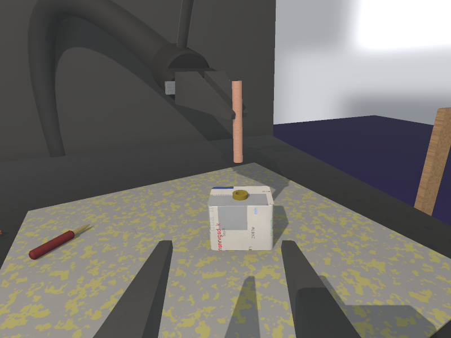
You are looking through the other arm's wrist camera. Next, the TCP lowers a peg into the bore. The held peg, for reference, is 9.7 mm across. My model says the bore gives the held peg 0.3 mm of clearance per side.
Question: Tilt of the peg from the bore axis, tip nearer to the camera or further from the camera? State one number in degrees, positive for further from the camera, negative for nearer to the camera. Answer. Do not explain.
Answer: 0
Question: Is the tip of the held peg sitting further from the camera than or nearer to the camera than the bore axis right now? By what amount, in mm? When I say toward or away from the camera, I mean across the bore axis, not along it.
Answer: Hard to tell from this view: somewhere between 5.0 mm nearer and 7.0 mm further. I'd look again from closer, or from another side.
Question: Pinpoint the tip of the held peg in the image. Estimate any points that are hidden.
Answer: [238, 161]
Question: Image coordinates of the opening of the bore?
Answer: [240, 193]
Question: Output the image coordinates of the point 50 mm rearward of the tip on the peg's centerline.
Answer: [237, 115]
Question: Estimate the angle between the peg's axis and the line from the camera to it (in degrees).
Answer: 72°
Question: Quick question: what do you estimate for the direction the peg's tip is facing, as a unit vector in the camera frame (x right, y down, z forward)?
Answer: [0.03, 0.94, 0.34]
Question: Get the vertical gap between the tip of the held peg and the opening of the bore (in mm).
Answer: 37.3 mm
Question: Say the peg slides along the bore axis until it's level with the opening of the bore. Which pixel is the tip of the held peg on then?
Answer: [239, 192]
